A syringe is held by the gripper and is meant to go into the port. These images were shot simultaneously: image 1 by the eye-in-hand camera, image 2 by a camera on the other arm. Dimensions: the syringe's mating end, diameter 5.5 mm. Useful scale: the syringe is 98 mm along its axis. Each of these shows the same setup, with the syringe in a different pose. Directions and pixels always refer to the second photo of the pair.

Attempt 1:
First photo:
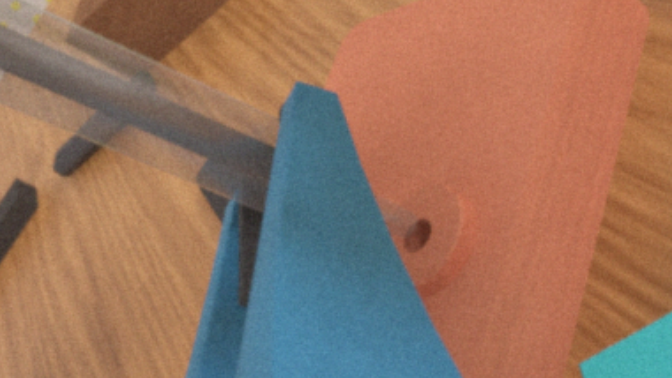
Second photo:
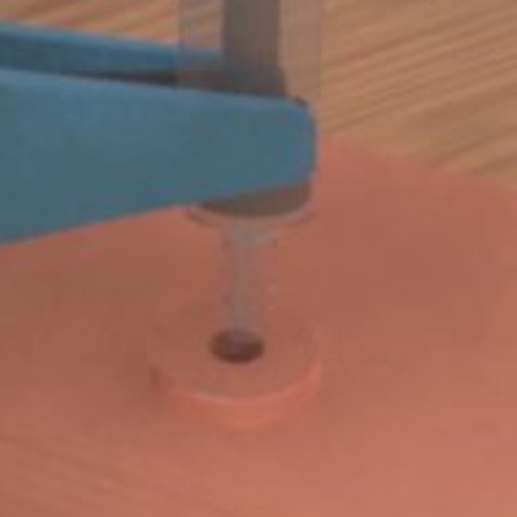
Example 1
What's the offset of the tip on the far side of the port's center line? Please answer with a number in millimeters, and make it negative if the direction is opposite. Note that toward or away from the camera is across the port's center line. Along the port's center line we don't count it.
0.3
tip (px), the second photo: [248, 332]
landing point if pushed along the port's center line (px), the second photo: [247, 344]
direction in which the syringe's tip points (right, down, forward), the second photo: [-0.04, 0.86, 0.51]

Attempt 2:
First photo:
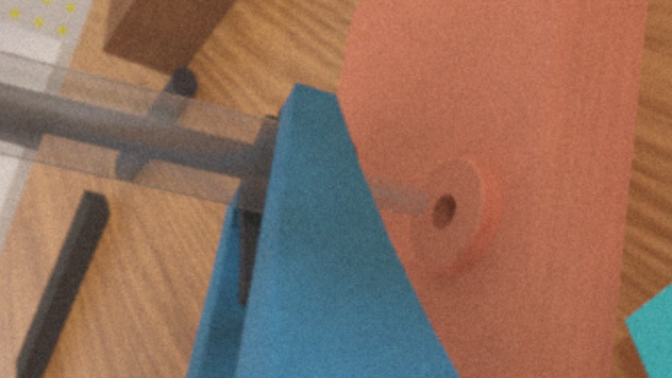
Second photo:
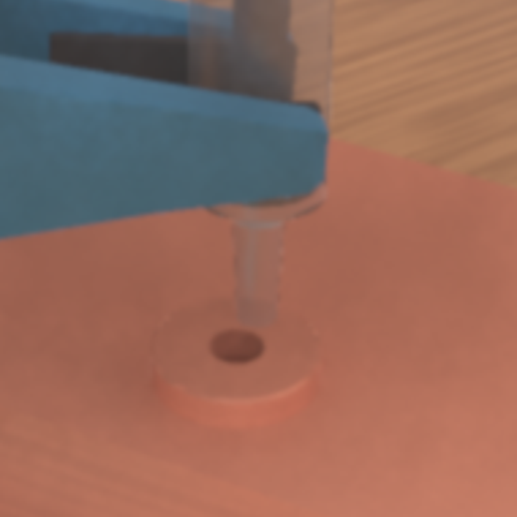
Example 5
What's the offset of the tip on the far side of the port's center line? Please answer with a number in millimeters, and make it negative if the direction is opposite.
2.0
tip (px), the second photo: [256, 317]
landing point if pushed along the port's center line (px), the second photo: [256, 335]
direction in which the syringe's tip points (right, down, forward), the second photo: [-0.05, 0.83, 0.55]

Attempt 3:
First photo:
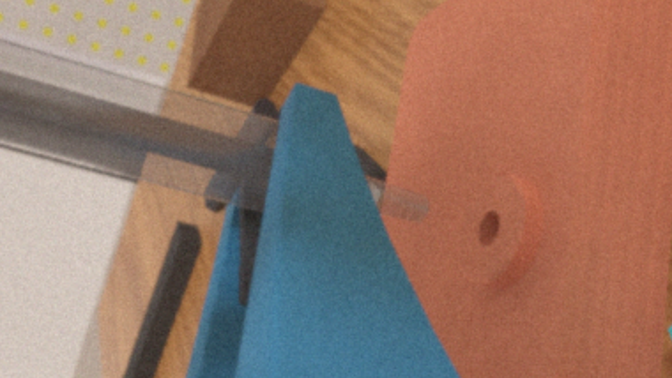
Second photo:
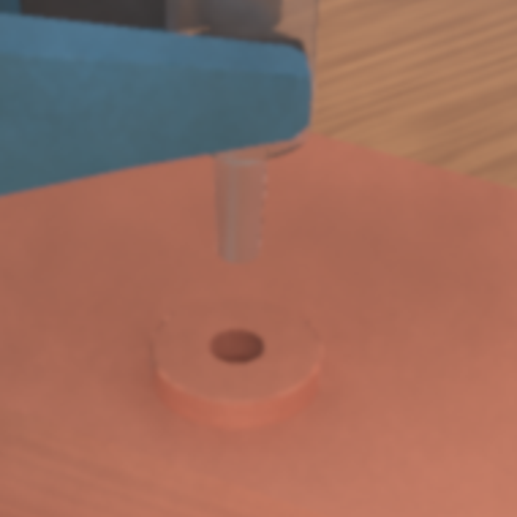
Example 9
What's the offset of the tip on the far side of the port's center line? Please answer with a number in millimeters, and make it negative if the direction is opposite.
0.0
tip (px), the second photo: [238, 251]
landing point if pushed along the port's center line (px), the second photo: [236, 346]
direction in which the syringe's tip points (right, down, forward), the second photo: [-0.06, 0.77, 0.63]

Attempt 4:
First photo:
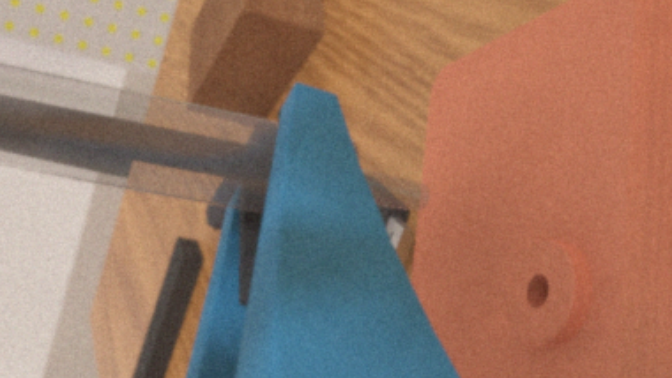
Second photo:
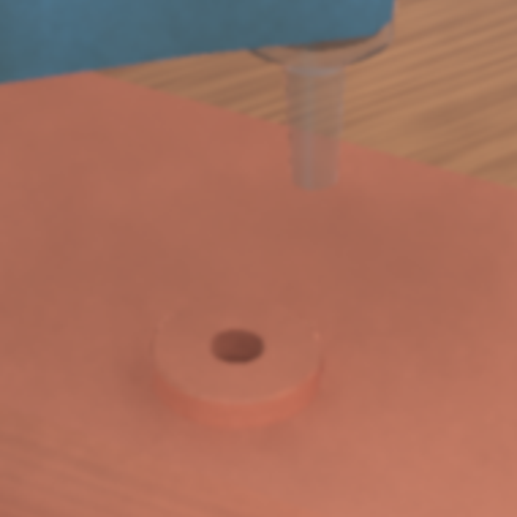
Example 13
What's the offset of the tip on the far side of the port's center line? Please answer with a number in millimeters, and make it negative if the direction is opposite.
-8.8
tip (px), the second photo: [314, 177]
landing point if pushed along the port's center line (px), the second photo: [302, 400]
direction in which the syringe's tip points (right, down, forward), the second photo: [-0.02, 0.77, 0.63]
